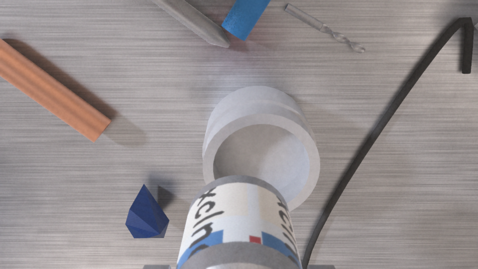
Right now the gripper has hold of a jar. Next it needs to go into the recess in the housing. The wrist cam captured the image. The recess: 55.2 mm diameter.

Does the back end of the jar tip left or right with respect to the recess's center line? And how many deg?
0 deg

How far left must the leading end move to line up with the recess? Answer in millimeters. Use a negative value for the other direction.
-13.1

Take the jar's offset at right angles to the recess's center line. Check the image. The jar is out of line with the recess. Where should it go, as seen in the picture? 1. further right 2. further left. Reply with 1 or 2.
1

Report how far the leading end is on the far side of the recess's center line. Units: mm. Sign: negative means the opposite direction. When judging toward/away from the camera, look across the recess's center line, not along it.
3.9
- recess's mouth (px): [261, 169]
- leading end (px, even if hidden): [238, 217]
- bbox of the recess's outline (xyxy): [213, 124, 309, 210]
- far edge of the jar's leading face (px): [241, 255]
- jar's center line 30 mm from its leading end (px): [238, 261]
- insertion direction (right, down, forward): [0.00, -0.37, 0.93]
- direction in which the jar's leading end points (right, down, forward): [0.00, -0.36, 0.93]
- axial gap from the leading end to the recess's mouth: 40.7 mm
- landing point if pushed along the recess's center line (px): [238, 176]
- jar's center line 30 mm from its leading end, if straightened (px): [238, 261]
